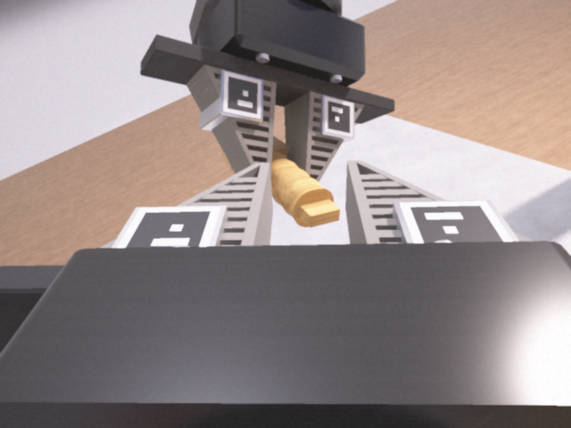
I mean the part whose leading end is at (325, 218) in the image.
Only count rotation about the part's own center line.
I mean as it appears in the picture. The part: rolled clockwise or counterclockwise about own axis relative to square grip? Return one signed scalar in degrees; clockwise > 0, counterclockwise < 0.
-17
